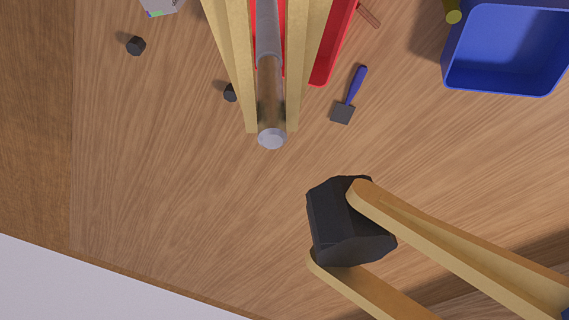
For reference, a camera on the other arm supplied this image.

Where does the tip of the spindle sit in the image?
(272, 142)
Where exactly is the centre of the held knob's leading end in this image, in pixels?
(340, 194)
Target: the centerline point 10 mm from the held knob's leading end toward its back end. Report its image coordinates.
(348, 223)
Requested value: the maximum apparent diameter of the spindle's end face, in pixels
21
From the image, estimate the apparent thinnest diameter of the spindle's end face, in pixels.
15
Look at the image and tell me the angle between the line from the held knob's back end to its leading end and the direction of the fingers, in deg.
50
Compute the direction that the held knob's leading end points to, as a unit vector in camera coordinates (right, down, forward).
[-0.14, -0.80, 0.58]
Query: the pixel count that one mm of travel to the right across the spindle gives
3.4
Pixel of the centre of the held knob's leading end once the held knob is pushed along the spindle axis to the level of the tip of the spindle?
(336, 174)
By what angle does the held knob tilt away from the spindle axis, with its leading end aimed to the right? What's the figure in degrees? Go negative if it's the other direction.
-4
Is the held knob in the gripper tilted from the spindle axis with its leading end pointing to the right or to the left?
Left
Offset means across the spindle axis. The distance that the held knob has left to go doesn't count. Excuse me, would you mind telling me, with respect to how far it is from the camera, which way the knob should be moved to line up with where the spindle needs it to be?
Nearer the camera
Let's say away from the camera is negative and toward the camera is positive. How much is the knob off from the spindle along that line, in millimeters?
-18.2 mm
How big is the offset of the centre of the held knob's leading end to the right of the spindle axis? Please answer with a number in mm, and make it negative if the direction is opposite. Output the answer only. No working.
+18.3
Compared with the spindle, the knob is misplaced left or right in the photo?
Right
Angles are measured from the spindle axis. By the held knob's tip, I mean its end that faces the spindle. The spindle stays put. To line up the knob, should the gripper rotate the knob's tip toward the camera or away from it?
Rotate the tip 7° away from the camera.
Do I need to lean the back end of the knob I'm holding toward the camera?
Yes.
